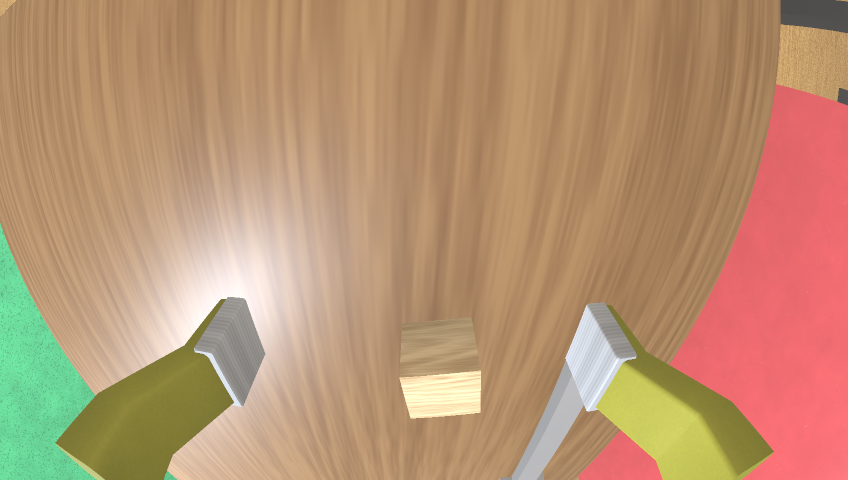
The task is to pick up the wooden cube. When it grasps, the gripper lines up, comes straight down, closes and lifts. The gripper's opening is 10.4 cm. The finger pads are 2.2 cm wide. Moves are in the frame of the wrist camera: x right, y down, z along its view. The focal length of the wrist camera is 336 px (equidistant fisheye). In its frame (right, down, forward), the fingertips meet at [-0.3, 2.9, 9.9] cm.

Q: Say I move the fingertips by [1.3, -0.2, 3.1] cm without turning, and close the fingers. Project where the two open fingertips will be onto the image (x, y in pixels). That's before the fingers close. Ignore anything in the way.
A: [321, 306] and [572, 307]

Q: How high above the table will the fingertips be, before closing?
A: 0.9 cm

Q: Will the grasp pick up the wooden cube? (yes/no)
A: no

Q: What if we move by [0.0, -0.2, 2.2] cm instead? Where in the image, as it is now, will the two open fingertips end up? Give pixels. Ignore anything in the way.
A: [282, 309] and [551, 313]
